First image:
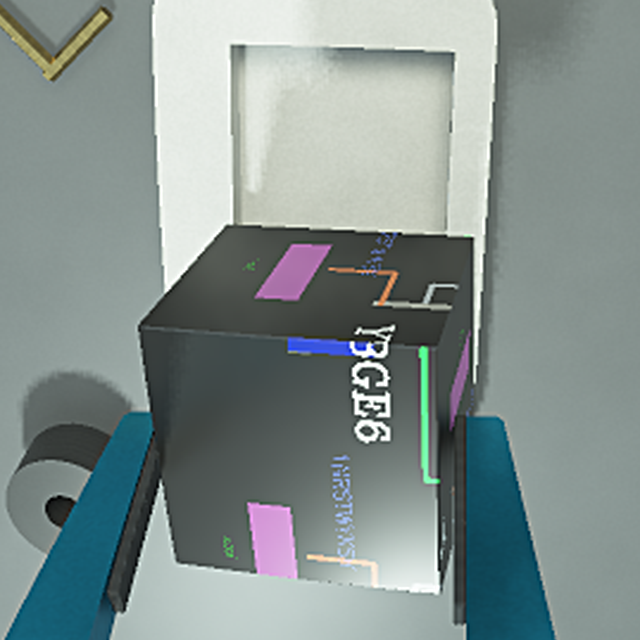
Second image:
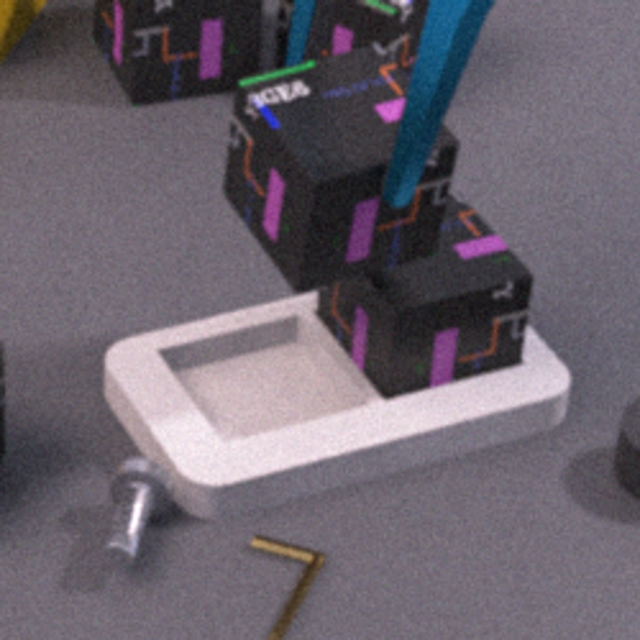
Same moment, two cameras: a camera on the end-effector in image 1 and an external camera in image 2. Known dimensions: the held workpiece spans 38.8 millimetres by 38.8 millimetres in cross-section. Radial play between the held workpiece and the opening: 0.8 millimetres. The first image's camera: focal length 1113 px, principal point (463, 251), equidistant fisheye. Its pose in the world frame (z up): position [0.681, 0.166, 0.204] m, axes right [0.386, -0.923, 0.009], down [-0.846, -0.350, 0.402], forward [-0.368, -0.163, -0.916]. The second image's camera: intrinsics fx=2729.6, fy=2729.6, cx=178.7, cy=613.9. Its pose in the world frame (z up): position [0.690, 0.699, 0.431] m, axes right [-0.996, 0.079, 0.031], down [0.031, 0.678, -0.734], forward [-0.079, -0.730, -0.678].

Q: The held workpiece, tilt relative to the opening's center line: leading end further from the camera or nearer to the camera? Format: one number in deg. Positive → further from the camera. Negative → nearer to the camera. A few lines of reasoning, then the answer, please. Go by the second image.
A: If it were straight, the held workpiece would be seen about 56° from end-on
It's seen about 48° from end-on
Its back end leans 56 - 48 = 8° nearer to the camera, so its leading end points further from the camera
So: 8
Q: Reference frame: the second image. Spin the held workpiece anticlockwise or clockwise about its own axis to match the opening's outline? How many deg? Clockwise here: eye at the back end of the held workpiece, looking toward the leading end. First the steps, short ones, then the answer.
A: Across its leading end, its midline runs from (258, 244) to (396, 204)
Matched to the opening, that would run from (256, 241) to (398, 207)
So it's rolled about 3° anticlockwise
So: Clockwise, 3°
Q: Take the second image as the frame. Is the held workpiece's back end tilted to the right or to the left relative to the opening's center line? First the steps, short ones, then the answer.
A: Leading end at (328, 224)
30 mm back along its center line: (344, 130)
If it were straight, that would be at (336, 119)
The difference has a component of 8.5 px to the right
At about 4.22 px/mm, that's 8.5 / 4.22 = 2.0 mm
Its back end leans asin(2.0 / 30) = 4° that way, so its leading end points to the left
So: Right
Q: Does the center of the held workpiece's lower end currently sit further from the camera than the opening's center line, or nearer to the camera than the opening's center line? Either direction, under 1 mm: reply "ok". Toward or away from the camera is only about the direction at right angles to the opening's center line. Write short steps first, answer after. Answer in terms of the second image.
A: The second image: leading end at (328, 224), opening at (262, 377)
The first image: leading end at (353, 342), opening at (340, 154)
Let g be the gap along the axis, d the offset away from the second image's camera, and s the offset to the right in the second image
s ≈ 13.6 mm
In the second image it looks 38.3 mm out along the axis: 0.79 g + 0.61 d - 0.01 s = 38.3
In the first image it looks 10.3 mm across the axis (right is positive): 0.97 d - 0.24 s = 10.3
Solving: g = 37.9 mm, d = 14.0 mm
So: Further
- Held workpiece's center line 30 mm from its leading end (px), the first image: (304, 444)
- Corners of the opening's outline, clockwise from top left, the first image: (230, 44), (455, 51), (445, 259), (234, 250)
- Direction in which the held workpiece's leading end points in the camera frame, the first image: [0.14, -0.39, 0.91]
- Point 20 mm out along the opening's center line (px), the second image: (266, 312)
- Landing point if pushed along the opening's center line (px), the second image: (318, 347)
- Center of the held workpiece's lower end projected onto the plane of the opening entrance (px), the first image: (369, 248)
